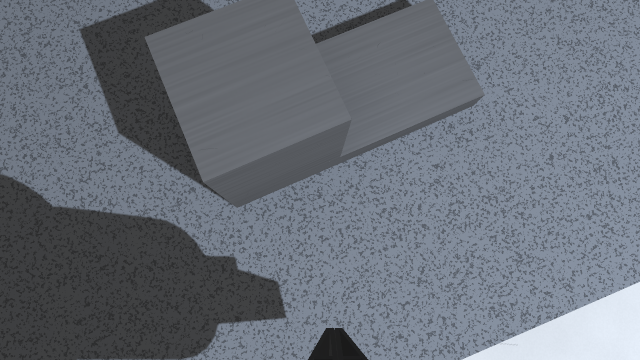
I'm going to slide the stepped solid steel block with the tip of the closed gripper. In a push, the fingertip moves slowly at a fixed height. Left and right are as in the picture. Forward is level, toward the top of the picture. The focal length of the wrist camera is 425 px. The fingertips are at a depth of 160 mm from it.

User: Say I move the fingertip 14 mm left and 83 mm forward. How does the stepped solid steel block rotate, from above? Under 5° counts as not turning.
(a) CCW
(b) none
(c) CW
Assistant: b

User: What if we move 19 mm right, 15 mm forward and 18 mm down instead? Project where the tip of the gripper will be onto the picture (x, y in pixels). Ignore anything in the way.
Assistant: (375, 300)

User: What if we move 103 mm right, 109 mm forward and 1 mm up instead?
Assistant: (574, 76)

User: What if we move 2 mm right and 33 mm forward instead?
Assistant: (338, 257)

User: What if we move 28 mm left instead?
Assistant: (258, 345)
